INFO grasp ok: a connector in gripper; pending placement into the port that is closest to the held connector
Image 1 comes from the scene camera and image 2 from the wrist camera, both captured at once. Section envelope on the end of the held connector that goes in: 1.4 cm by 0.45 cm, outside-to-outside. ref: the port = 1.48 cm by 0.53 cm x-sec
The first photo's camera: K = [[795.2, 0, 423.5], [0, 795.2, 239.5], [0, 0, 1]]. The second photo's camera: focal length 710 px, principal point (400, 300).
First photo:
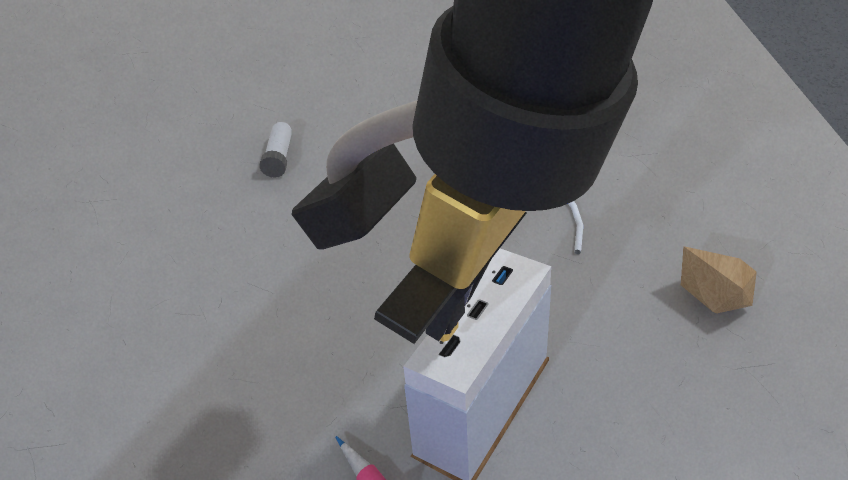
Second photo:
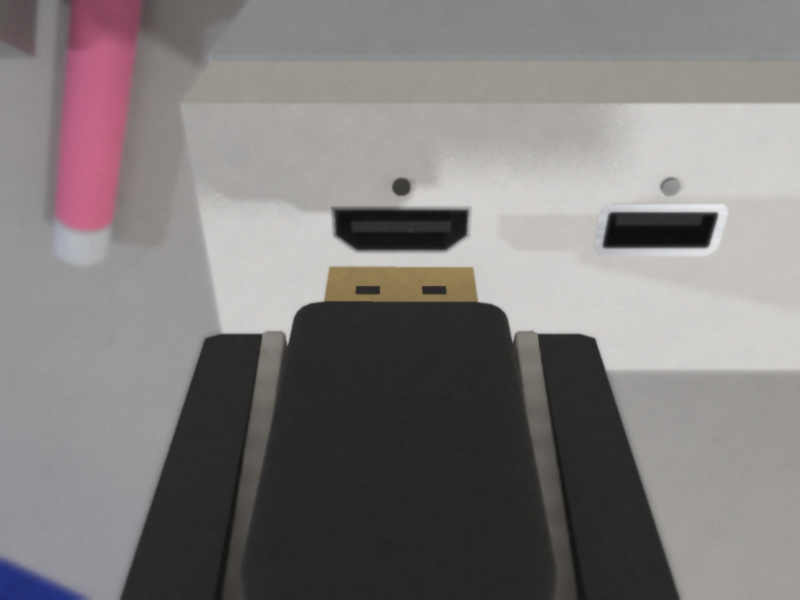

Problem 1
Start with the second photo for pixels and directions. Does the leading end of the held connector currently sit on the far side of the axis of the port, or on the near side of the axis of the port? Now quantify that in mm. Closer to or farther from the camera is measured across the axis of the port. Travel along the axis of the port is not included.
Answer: 0 mm

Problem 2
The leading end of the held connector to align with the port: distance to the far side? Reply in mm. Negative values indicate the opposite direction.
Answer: 0

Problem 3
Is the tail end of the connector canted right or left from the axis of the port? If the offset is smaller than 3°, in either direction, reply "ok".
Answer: ok
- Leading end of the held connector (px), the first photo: (449, 332)
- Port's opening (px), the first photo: (450, 346)
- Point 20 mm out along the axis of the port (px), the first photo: (449, 320)
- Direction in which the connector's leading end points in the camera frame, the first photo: [0.06, 0.73, 0.68]
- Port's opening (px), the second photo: (401, 230)
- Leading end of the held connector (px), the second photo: (401, 284)
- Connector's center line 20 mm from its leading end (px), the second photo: (400, 431)
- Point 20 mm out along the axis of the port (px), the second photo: (401, 341)
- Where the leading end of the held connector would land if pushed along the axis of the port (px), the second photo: (401, 229)
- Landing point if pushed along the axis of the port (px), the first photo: (450, 346)
